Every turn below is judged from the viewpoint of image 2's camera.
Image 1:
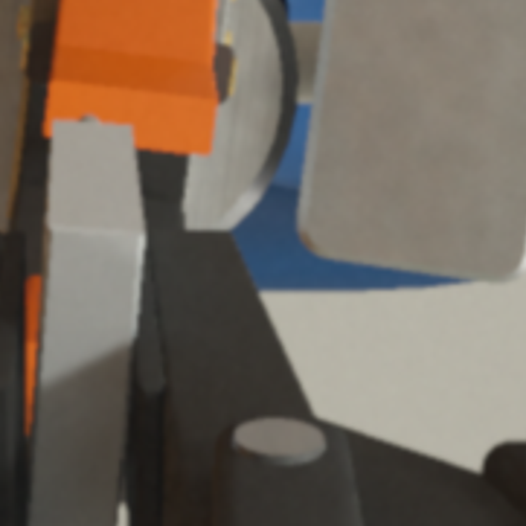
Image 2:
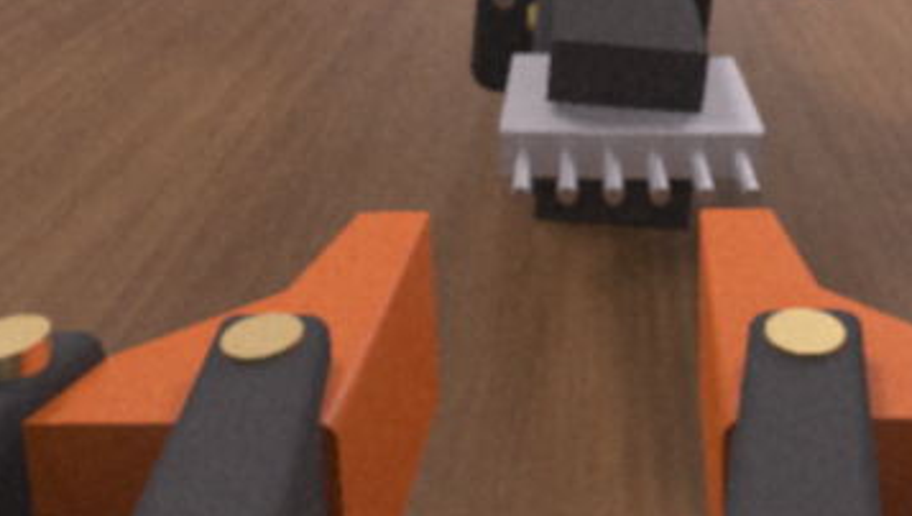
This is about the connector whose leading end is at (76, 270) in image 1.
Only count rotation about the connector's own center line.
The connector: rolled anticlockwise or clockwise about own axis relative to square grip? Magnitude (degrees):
4° anticlockwise
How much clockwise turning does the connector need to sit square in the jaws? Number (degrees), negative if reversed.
+4
